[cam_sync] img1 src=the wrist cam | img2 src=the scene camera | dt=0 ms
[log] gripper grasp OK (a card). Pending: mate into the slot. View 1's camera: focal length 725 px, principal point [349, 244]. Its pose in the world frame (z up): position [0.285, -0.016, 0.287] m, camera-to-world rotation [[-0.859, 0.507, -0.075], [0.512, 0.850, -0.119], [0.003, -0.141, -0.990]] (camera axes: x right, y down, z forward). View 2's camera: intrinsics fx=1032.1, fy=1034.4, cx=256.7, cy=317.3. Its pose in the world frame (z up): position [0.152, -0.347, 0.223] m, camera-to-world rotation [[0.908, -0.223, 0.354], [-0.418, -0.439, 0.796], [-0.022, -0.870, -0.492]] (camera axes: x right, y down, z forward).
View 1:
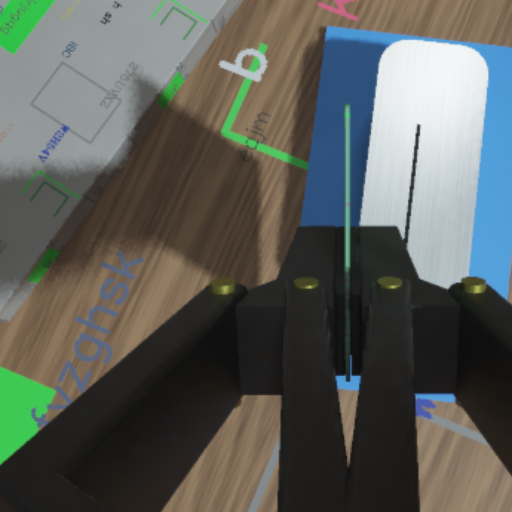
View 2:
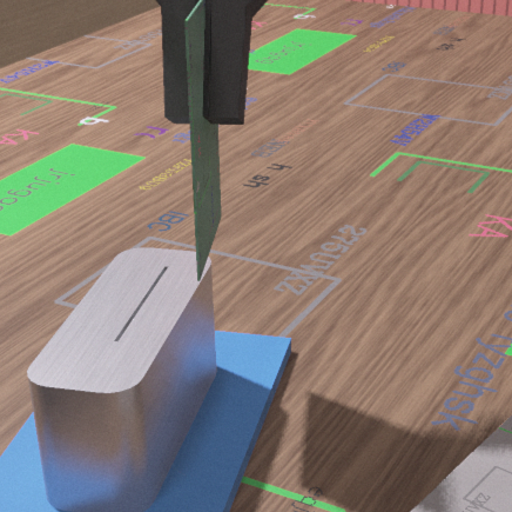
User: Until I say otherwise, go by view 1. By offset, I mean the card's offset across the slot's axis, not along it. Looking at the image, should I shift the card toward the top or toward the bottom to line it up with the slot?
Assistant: Shift it toward the top of the image.
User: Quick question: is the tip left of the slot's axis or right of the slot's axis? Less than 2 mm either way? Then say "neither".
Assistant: Left
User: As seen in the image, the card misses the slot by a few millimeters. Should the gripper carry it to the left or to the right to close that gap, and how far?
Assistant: To the right, 20 mm
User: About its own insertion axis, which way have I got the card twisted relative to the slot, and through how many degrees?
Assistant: Counterclockwise, through 7 degrees.
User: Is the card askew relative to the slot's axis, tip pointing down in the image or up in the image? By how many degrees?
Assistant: 1 degree up
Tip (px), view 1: [348, 276]
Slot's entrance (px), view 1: [410, 203]
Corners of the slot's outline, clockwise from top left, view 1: [416, 126], [420, 127], [403, 282], [399, 282]
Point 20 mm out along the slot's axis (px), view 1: [415, 190]
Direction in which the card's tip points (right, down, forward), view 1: [0.00, 0.13, 0.99]
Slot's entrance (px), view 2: [142, 301]
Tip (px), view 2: [210, 247]
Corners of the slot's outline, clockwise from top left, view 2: [164, 267], [167, 267], [118, 340], [114, 339]
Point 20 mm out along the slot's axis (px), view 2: [138, 248]
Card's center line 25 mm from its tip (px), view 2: [207, 181]
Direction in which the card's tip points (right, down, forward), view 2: [0.02, 0.88, 0.48]
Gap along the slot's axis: 9 mm
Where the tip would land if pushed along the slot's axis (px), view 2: [211, 270]
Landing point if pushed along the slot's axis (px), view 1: [348, 279]
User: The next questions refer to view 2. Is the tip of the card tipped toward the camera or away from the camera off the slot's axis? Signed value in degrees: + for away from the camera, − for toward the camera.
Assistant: -1
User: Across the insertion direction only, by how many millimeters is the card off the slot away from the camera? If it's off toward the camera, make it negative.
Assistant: +20 mm
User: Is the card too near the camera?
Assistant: No
